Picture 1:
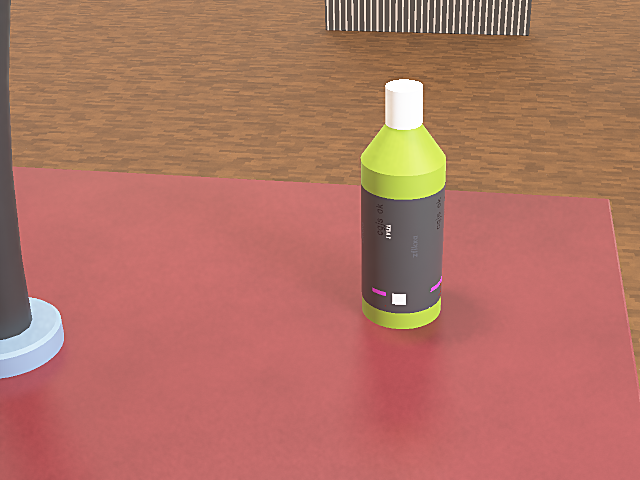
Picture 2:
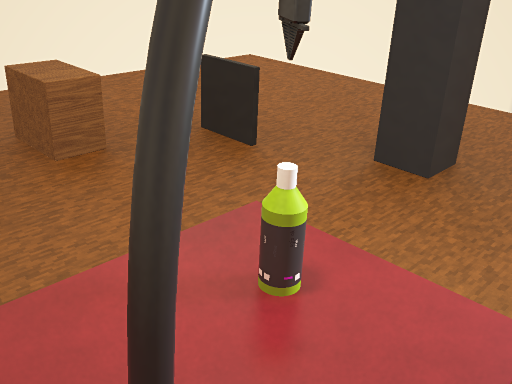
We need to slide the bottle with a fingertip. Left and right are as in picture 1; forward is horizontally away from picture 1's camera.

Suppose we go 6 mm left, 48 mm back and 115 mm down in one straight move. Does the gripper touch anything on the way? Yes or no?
No
